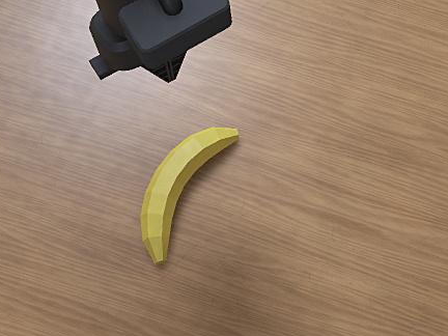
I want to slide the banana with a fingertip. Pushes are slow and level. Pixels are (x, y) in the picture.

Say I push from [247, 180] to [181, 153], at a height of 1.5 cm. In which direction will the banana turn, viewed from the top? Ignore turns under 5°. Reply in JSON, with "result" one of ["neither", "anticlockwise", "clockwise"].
{"result": "anticlockwise"}
